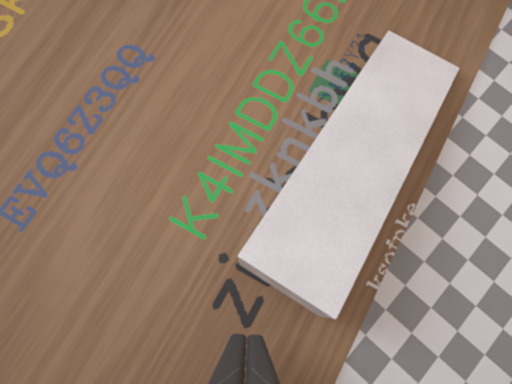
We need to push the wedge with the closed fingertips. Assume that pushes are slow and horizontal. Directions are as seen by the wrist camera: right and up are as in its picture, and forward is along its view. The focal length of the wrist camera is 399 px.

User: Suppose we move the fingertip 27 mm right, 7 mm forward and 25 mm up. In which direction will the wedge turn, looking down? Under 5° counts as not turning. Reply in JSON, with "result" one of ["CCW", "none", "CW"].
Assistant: {"result": "CCW"}
